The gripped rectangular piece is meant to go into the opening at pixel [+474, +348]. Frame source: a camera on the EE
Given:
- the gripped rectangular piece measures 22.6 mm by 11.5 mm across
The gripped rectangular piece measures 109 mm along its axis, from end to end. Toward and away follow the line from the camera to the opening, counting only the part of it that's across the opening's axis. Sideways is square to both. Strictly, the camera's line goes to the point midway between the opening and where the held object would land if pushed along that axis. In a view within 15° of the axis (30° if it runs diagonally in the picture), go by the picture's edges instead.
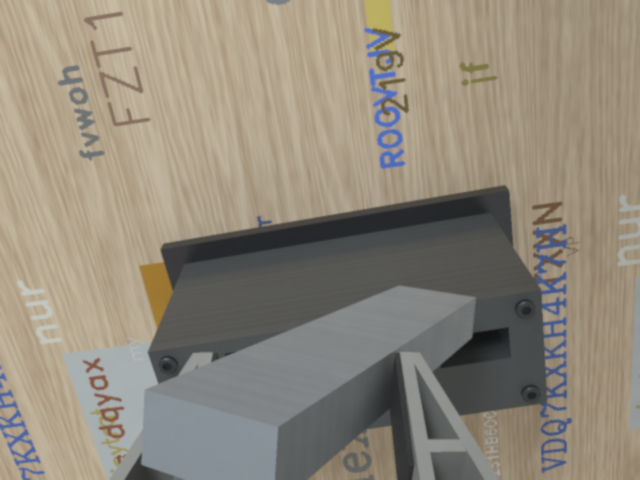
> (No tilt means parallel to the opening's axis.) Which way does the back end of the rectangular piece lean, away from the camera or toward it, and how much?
Toward the camera, 27 degrees.

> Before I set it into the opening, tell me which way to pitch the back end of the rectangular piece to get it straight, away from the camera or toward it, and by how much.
Away from the camera by 27°

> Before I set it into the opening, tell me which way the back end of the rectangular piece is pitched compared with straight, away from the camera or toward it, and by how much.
Toward the camera by 27°

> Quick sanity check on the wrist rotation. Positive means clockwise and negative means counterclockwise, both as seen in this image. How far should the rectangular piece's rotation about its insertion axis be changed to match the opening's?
-10°

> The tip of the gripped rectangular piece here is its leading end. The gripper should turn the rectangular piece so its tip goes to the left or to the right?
So the tip goes to the left.

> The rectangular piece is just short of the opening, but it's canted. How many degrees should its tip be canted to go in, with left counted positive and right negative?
+18°

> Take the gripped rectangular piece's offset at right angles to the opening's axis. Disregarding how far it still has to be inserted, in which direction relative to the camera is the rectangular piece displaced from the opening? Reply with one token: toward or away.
toward

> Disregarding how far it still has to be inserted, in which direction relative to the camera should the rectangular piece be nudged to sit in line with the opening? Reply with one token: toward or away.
away

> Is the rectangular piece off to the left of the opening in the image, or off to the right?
It's off to the left.

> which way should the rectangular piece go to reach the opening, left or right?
right

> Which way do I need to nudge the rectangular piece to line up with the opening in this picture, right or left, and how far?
Right, 7.3 mm
